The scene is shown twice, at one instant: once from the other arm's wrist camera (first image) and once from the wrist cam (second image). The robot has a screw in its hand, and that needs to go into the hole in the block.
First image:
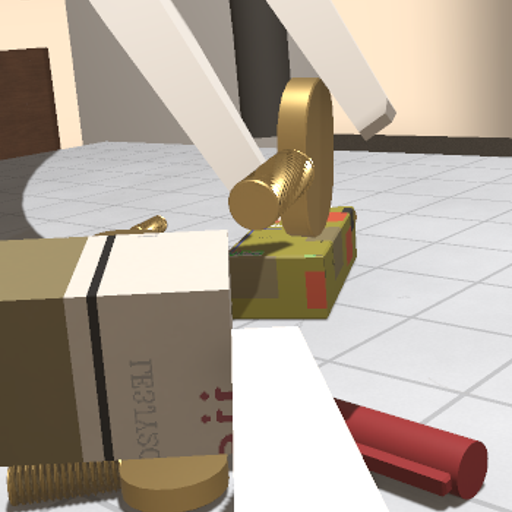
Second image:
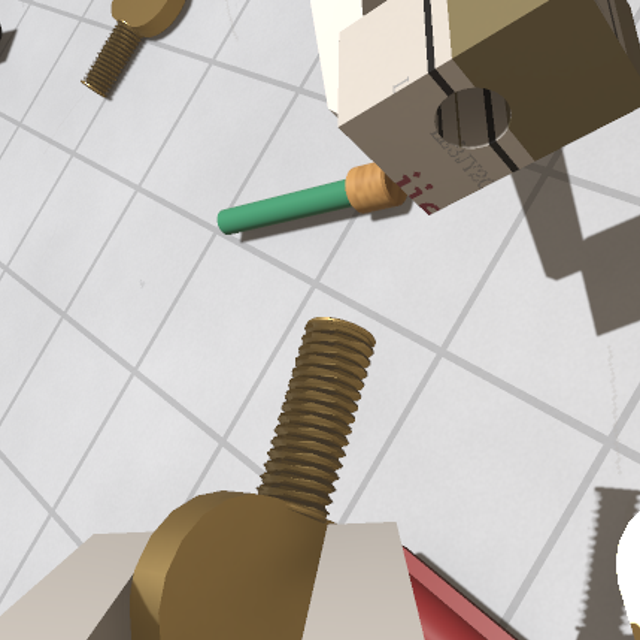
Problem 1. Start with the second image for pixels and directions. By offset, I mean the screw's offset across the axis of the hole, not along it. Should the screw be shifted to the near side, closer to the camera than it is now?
Yes
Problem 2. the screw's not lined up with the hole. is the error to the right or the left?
to the left
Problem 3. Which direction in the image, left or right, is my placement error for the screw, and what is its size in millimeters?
Left, 15.6 mm
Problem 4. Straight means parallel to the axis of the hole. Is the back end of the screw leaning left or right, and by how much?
Left, 16°
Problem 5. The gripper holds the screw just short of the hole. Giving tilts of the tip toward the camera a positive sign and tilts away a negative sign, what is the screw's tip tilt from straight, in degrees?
+13°
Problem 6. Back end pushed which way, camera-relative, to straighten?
Toward the camera.
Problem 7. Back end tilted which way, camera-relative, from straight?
Away from the camera.
